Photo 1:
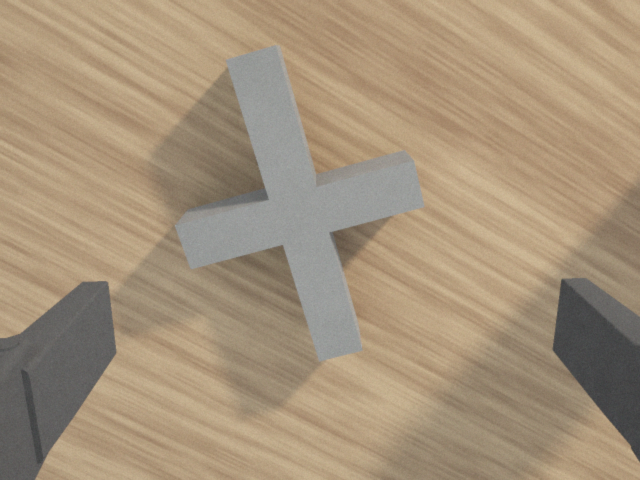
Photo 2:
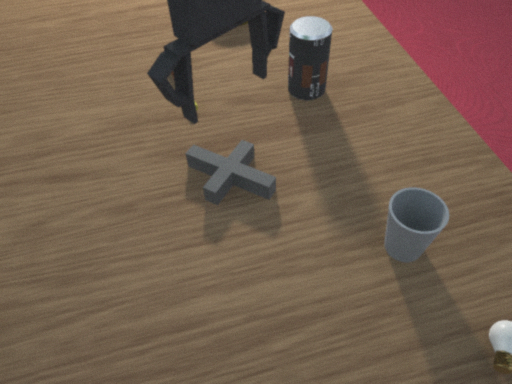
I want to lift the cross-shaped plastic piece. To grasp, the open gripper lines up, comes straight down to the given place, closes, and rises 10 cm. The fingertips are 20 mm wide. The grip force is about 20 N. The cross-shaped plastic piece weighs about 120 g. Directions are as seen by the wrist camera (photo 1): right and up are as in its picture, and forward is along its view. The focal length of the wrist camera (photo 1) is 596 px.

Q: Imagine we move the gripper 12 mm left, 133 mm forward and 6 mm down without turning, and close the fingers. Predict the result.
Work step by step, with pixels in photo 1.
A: Open fingertips: (186, 292) and (419, 291)
Their height above the table: 14 mm
Way in: clear.
The fingers overlap it by 14 mm from their tips.
Width at the pads: 23 mm
Once gripped, the pads press on it head-on.
Weight: about 120 g
Center of mass: (300, 208), 43 mm horizontally from the middle of where it's gripped
The pads can hold that.
Answer: It's held firmly, and lifts cleanly.

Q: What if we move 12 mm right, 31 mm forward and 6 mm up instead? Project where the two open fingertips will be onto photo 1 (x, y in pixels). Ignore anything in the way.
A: (188, 284) and (556, 282)

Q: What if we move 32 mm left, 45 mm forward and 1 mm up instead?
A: (63, 295) and (403, 293)

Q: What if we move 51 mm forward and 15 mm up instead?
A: (166, 252) and (495, 250)

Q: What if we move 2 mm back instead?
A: (110, 319) and (559, 316)

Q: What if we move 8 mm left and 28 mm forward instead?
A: (120, 305) and (492, 303)

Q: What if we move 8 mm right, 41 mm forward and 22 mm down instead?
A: (182, 371) and (529, 368)

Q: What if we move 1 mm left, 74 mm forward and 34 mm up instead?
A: (180, 200) and (476, 198)
